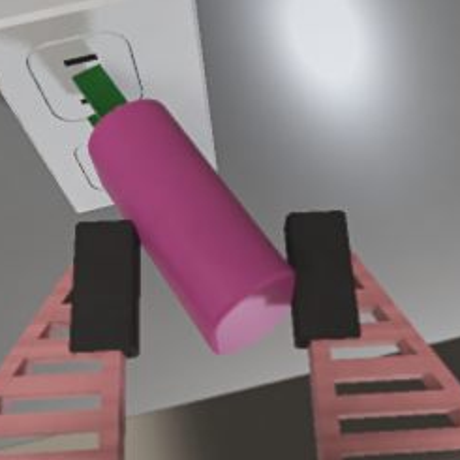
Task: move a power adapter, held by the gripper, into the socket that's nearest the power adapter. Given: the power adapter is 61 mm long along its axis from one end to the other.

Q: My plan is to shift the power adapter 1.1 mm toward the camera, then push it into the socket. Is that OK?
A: No. Swing the power adapter's rear end 18° left and 5° away from the camera, pivoting on its tip. Twist it 2° counterclockwise, as seen from its rear end. Then make that move, and guide it straight in.

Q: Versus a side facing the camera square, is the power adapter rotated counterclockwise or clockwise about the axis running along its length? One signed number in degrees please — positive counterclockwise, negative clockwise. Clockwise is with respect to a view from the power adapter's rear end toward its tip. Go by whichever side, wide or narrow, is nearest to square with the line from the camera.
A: -12

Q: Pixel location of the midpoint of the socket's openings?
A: (88, 80)

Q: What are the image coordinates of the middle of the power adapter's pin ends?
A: (92, 92)

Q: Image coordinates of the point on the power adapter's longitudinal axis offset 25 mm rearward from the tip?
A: (152, 175)

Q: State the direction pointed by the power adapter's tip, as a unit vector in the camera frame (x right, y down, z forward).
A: [-0.56, -0.73, 0.39]

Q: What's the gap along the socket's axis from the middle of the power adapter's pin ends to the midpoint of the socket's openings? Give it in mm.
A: 2.4 mm

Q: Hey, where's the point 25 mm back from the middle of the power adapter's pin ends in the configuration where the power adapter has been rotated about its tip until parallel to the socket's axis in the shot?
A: (113, 193)

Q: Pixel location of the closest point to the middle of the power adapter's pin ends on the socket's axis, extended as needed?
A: (90, 89)

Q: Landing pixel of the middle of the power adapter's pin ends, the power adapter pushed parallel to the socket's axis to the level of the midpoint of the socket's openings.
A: (91, 83)

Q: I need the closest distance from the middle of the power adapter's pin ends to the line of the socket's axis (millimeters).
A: 1.1 mm
